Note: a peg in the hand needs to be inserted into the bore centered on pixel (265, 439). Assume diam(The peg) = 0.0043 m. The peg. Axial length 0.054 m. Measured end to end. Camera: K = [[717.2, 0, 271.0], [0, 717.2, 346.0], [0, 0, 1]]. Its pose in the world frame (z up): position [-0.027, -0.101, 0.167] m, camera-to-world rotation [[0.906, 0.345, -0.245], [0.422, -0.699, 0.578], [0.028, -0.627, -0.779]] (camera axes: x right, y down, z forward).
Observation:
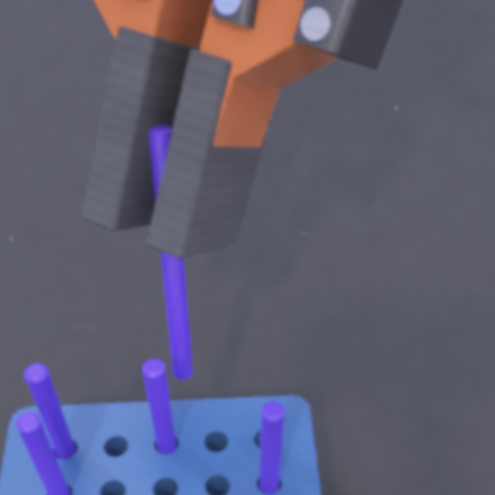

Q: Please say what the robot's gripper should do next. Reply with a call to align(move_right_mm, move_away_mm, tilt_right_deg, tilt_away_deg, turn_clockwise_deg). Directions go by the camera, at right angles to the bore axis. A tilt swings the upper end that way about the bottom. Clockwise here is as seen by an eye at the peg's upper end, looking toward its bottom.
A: align(17.7, -10.7, 1, -19, 0)

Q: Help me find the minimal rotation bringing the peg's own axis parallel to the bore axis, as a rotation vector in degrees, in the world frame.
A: [16, 10, 0]

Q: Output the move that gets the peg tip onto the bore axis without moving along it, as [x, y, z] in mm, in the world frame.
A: [20.7, -0.7, 0.0]

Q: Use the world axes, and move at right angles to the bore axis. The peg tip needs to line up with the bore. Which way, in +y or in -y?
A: -y

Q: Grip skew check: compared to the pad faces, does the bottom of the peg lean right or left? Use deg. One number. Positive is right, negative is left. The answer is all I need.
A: 11

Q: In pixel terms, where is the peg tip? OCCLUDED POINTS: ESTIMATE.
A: [183, 375]

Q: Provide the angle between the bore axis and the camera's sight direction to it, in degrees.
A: 31°

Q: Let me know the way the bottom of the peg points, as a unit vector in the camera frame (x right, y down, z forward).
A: [0.01, 0.84, 0.54]

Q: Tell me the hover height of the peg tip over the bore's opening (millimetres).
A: 10.8 mm

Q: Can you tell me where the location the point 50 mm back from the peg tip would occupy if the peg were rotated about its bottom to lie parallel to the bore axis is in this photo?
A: [162, 196]

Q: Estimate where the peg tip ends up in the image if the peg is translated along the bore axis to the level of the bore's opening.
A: [186, 403]

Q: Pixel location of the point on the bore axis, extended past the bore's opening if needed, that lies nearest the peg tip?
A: [266, 412]
